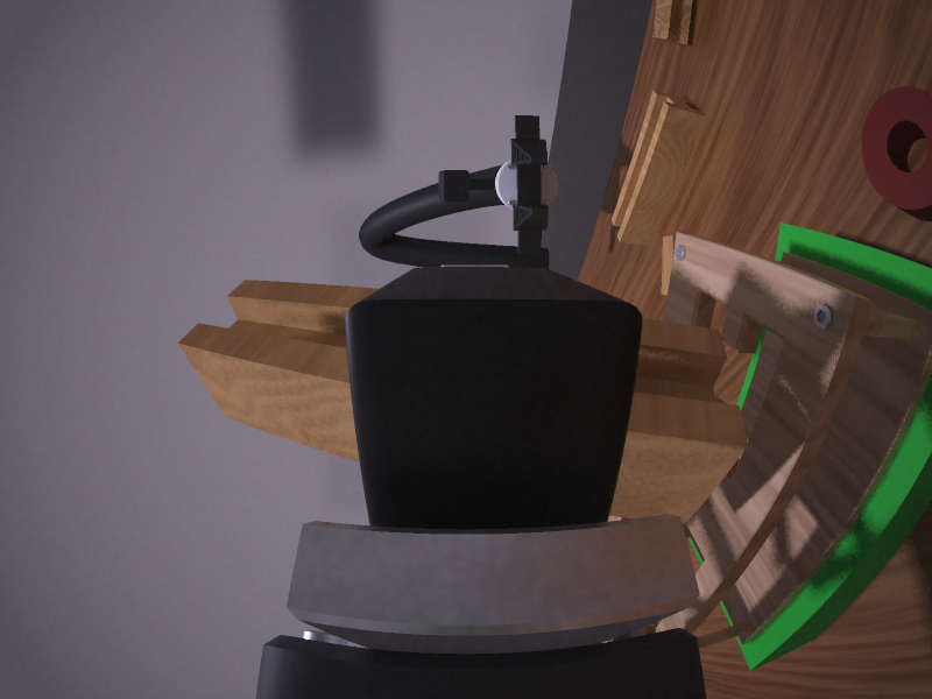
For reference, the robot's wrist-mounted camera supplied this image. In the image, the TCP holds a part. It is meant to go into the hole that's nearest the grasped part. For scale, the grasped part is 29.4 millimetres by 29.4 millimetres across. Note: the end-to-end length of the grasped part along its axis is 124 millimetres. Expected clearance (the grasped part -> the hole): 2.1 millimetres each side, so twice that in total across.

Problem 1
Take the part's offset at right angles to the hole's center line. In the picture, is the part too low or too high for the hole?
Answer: It's too low in the picture.

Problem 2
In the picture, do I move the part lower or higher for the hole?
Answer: Move it higher in the picture.

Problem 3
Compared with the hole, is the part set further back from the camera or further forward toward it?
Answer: Further forward

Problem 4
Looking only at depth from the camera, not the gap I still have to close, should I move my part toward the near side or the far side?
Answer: Toward the far side.

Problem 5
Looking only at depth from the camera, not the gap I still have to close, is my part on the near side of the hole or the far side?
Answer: It's on the near side.

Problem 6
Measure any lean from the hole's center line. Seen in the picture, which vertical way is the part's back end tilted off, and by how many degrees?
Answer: Up, 9°

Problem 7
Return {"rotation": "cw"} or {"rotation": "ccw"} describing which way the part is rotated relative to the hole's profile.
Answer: {"rotation": "cw"}

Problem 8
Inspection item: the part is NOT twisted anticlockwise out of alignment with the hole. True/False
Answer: True

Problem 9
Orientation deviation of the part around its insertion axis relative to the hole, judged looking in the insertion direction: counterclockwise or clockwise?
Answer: clockwise

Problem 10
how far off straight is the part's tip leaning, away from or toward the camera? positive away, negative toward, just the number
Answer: -15°

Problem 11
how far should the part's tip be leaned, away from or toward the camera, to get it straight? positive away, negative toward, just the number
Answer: +15°

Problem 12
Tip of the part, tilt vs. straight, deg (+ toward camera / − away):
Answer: 15°
